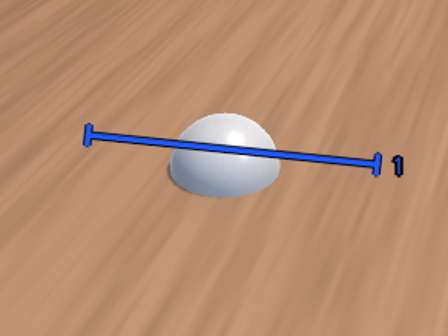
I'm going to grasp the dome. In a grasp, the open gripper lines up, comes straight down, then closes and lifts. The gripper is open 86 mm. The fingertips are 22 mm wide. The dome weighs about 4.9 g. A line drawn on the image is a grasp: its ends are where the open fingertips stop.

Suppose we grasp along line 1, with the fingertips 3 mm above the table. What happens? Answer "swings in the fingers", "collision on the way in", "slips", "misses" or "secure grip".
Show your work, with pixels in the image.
Open fingertips: (88, 135) and (377, 164)
Way in: clear.
The fingers overlap it by 12 mm from their tips.
Width at the pads: 30 mm
Once gripped, the pads press on it about 15° from head-on.
Weight: about 4.9 g
Center of mass: (224, 150), 4 mm horizontally from the middle of where it's gripped
The pads can hold that.
Answer: secure grip
